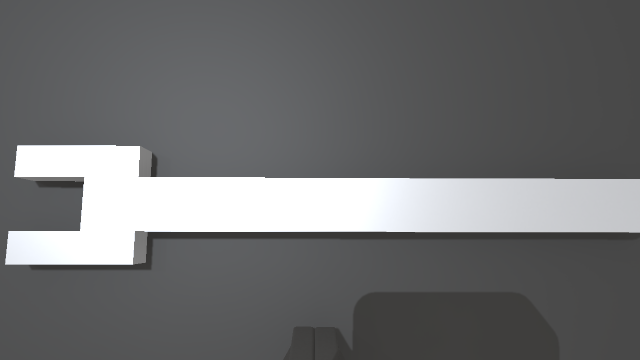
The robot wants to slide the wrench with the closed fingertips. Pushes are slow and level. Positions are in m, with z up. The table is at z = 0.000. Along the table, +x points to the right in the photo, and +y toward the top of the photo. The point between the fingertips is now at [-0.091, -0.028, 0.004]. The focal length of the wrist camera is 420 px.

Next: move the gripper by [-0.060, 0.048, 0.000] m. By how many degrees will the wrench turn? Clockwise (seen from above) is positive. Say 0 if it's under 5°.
11

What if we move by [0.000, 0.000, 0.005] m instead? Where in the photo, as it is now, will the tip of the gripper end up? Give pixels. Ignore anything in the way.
[314, 351]
